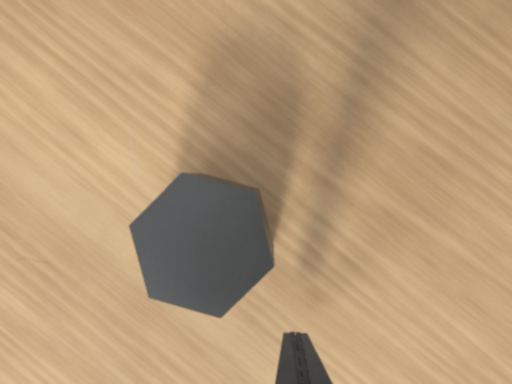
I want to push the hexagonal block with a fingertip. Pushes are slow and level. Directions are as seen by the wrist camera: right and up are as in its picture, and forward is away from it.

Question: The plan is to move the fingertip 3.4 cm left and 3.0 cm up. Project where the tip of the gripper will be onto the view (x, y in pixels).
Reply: (210, 266)

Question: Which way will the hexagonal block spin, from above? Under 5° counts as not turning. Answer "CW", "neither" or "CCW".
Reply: CW
